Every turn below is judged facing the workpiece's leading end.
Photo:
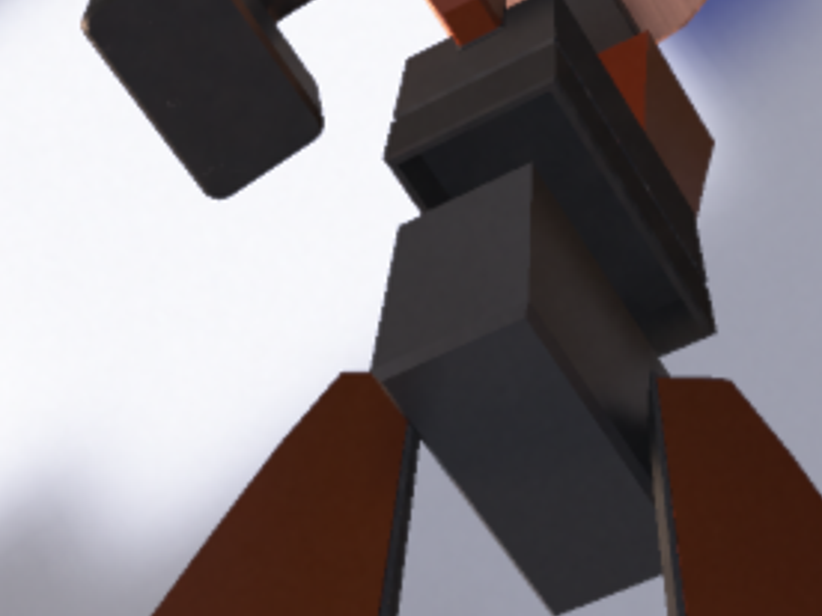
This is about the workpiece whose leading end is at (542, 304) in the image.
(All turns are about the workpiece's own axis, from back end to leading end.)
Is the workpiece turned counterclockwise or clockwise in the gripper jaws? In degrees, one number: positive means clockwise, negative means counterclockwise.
30
